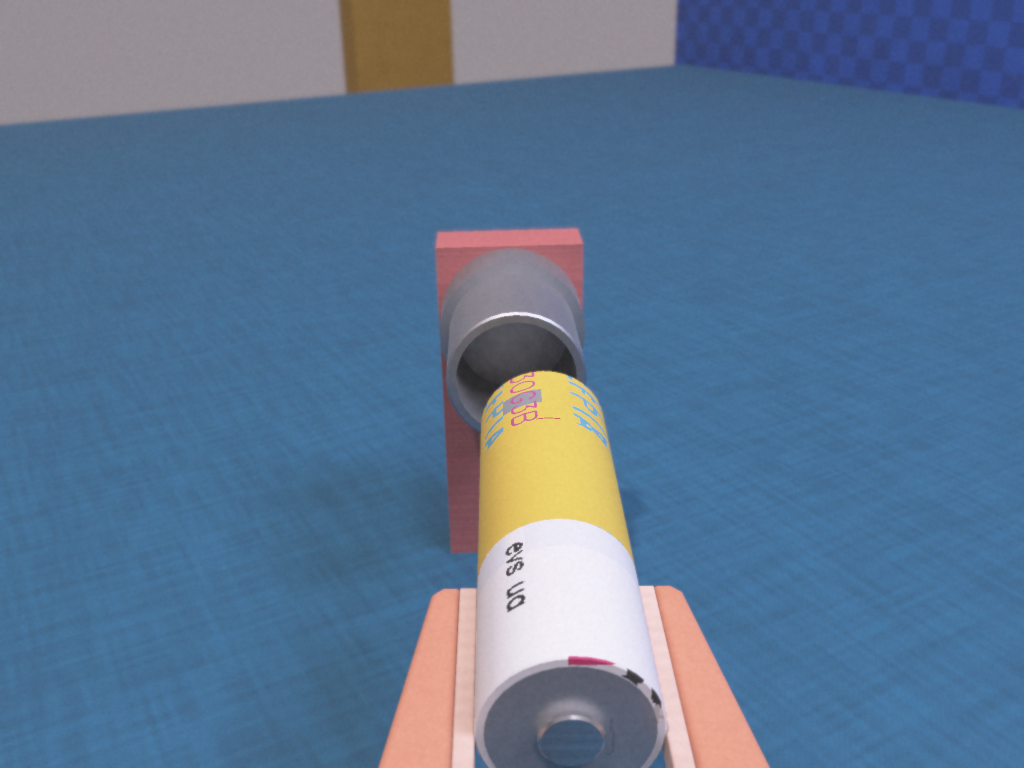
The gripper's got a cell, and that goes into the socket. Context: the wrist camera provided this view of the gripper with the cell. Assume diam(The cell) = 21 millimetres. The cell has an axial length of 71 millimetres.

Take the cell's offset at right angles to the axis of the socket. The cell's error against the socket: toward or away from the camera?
Away
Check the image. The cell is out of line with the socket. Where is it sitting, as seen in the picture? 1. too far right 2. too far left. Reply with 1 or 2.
1
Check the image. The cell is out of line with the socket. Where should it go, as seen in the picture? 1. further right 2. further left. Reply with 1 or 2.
2
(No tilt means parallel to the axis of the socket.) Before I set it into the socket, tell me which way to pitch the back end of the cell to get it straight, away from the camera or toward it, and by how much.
Toward the camera by 3°
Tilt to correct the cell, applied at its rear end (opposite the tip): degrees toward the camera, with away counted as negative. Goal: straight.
3°
